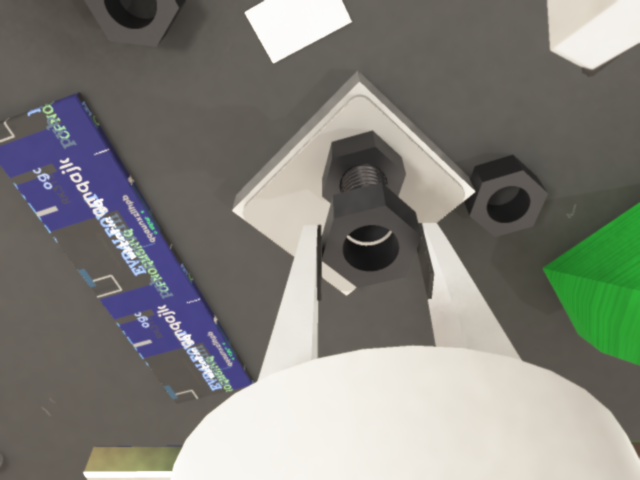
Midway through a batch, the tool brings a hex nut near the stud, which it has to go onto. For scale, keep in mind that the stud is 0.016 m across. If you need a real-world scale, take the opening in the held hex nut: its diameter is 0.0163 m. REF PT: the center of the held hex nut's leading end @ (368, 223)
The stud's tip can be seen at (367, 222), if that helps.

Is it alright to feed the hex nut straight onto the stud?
Yes. It's lined up and straight, so slide it straight on.
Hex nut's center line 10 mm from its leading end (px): (370, 241)
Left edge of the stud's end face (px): (344, 225)
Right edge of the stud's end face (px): (391, 219)
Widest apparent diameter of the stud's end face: 47 px
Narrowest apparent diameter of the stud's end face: 40 px
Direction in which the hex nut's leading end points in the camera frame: [0.01, -0.56, 0.83]
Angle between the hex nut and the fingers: 0 deg

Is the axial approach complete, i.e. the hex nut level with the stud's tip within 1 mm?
Yes
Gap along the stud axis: 0 mm
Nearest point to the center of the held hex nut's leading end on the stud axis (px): (367, 223)
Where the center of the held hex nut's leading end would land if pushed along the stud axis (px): (368, 222)
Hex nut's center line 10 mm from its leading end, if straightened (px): (370, 241)
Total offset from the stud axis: 0 mm
